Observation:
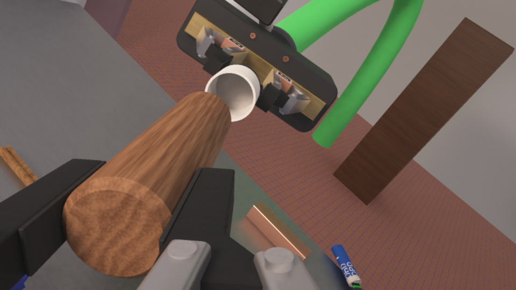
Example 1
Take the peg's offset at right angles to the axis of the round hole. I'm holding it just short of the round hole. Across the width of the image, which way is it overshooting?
To the left.

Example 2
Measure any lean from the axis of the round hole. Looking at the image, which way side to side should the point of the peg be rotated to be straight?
Right

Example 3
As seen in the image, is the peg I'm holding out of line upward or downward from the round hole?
upward

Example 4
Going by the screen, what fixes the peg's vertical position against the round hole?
Bring it lower
